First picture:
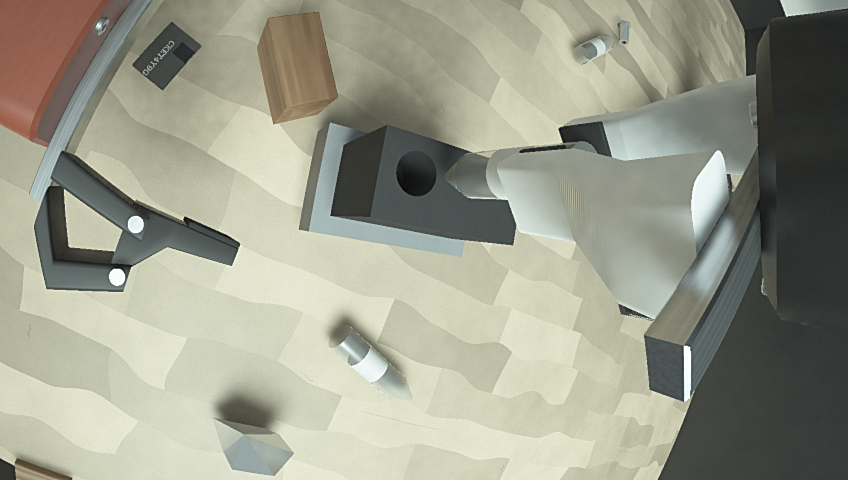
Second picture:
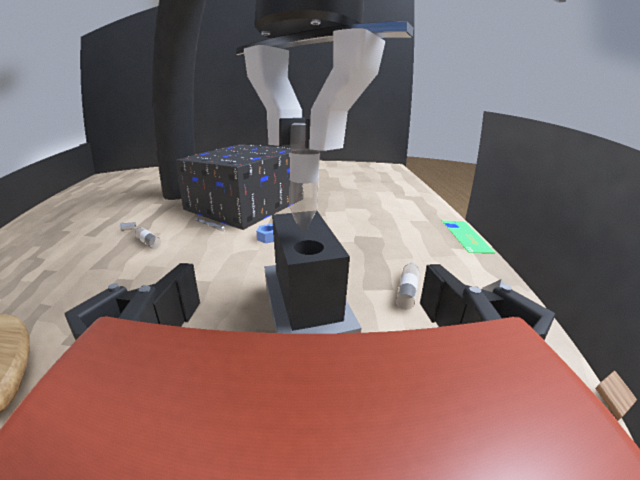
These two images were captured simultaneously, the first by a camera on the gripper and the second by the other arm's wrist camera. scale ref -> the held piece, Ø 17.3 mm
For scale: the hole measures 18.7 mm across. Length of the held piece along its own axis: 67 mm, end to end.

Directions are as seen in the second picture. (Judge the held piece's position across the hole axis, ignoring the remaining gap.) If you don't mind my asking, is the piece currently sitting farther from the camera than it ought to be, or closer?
farther
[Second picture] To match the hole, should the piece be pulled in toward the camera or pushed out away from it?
Pulled in
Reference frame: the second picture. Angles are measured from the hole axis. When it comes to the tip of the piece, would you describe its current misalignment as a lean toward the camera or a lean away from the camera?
Toward
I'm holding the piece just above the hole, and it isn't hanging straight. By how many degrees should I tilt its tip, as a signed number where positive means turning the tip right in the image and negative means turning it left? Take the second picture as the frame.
2°
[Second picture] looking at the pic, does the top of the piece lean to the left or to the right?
right
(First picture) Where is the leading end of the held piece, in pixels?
(449, 176)
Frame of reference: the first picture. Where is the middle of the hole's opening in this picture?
(416, 173)
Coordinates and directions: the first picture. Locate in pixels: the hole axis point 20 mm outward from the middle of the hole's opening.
(443, 169)
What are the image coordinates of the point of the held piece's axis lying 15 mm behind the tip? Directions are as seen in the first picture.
(472, 175)
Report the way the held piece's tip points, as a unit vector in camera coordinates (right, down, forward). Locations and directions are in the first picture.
[-0.52, -0.10, 0.85]
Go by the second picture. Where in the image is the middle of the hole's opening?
(309, 247)
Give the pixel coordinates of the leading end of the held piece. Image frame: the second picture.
(302, 230)
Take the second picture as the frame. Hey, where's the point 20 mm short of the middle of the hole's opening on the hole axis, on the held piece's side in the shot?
(309, 217)
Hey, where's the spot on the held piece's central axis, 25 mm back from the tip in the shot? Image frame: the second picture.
(303, 193)
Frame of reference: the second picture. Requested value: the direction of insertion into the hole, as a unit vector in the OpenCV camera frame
[-0.02, 0.88, 0.47]
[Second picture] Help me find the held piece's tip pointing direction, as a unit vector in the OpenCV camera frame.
[-0.04, 0.90, 0.43]
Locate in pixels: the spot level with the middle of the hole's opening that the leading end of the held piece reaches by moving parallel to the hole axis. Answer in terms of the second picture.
(303, 238)
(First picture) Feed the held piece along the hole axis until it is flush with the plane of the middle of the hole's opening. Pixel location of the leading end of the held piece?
(441, 177)
